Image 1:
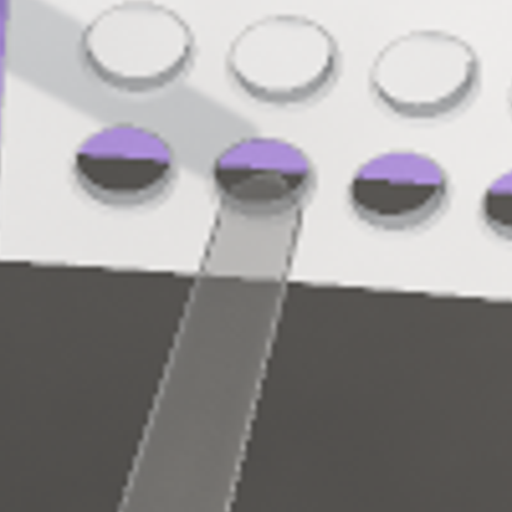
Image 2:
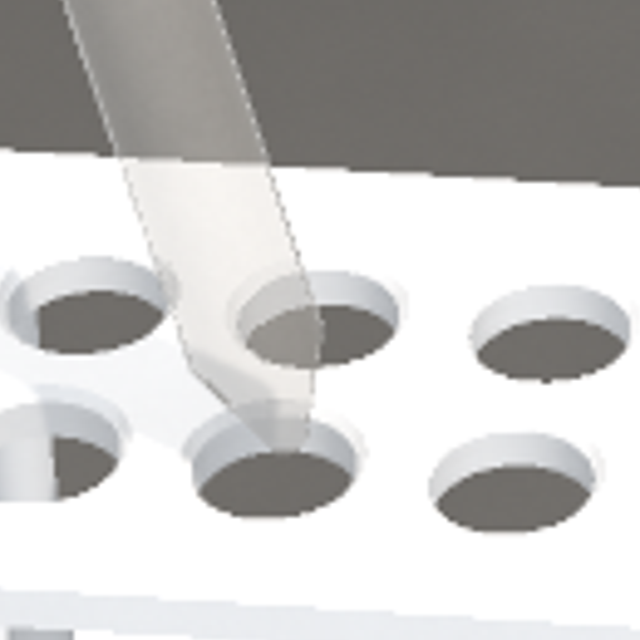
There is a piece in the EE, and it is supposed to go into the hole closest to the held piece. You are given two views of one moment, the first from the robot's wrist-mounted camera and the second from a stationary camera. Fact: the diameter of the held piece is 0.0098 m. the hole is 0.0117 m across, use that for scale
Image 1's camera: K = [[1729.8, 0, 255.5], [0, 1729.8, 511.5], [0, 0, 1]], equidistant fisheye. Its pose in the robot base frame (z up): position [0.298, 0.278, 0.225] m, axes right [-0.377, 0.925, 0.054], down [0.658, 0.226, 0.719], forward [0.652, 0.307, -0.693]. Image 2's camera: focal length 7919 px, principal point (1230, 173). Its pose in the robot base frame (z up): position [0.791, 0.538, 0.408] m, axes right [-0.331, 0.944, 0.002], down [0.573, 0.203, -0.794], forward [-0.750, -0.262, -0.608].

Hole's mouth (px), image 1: (262, 183)
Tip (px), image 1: (271, 178)
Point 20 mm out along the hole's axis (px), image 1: (272, 285)
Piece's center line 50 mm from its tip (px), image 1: (197, 432)
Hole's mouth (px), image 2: (273, 458)
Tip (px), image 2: (289, 445)
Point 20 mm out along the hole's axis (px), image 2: (252, 234)
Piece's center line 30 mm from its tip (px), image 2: (170, 93)
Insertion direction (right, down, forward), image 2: [0.00, 0.79, 0.61]
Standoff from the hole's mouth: 0 mm
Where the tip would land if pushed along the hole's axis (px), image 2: (289, 449)
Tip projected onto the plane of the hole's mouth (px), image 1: (271, 176)
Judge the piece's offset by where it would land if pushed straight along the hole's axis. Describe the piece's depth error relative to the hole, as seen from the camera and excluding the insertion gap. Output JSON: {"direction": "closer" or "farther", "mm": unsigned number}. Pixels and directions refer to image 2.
{"direction": "farther", "mm": 1}
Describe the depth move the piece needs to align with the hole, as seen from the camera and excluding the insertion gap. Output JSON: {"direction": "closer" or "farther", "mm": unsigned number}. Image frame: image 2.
{"direction": "closer", "mm": 1}
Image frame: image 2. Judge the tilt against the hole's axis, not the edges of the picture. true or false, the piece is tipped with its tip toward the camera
true
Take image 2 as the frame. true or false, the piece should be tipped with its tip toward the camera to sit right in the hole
false
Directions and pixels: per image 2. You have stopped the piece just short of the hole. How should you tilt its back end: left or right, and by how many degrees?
Right, 11°
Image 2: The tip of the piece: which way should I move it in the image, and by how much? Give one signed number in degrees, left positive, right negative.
11°
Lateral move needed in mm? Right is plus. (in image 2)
-1 mm
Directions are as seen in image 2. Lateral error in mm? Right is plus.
1 mm
